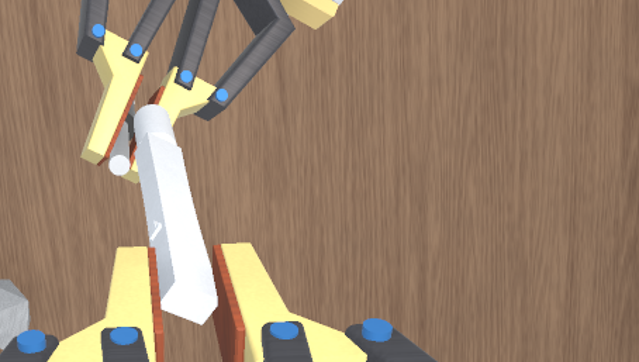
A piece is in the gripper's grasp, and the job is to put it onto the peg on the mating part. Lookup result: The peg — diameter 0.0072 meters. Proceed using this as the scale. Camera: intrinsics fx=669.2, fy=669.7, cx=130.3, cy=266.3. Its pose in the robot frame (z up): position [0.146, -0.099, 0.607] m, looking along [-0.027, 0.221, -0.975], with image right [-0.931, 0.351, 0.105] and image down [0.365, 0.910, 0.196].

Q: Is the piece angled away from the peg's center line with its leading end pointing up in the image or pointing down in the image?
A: Up
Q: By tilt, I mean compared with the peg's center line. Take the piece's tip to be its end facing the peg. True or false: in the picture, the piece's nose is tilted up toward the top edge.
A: True
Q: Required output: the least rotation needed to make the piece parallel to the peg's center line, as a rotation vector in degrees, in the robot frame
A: [14, -2, -2]
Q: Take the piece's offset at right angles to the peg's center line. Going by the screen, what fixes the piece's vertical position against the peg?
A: Bring it lower
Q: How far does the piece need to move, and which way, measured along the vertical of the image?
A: 17.6 mm toward the bottom
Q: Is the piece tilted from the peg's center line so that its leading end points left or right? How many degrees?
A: 3 deg left
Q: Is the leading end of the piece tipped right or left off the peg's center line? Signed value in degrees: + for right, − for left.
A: -3
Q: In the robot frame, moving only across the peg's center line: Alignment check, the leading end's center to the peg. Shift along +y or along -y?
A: +y
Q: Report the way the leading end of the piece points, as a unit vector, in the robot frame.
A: [-0.18, -0.39, -0.90]
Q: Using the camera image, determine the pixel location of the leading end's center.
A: [151, 121]
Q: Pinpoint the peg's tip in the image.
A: [119, 165]
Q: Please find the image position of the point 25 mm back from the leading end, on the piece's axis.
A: [159, 158]
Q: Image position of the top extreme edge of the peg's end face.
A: [119, 155]
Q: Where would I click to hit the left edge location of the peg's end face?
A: [109, 165]
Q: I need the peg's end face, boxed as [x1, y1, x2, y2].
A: [109, 155, 129, 175]
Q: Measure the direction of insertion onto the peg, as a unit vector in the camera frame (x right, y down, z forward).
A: [-0.01, -0.38, 0.92]
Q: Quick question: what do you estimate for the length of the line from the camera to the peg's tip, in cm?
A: 23.2 cm
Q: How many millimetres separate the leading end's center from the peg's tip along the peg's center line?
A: Unclear when looking along the axis: probably 0 to 19 mm. A look from the side would settle it.
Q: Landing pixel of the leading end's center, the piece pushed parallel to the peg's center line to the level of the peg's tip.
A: [149, 113]
